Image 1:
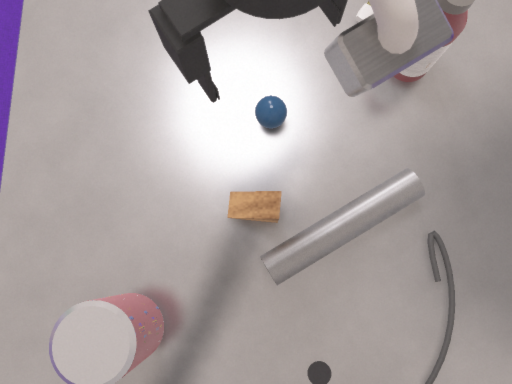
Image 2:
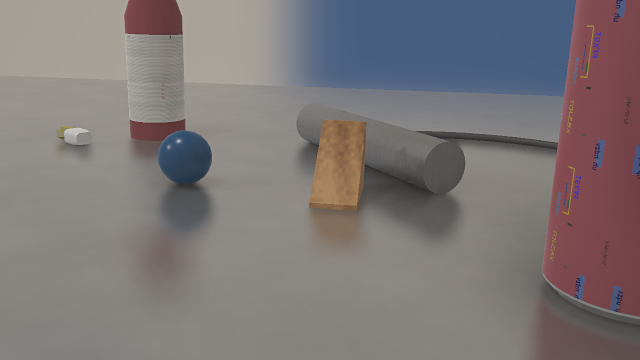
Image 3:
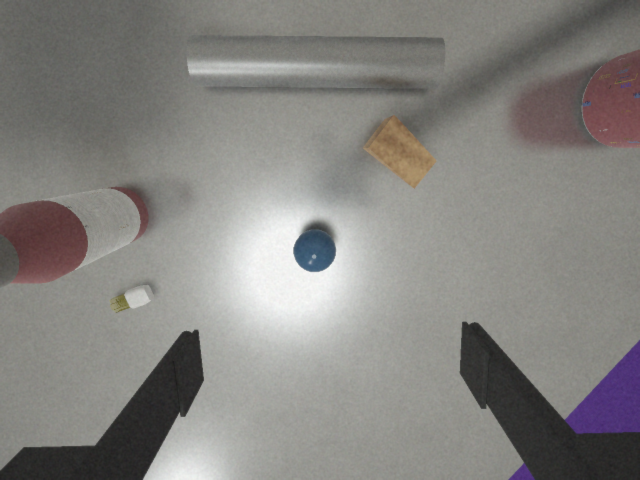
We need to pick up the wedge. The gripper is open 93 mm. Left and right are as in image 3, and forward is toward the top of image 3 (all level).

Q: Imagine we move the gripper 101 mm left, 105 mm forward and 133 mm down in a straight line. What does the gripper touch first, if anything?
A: Nothing
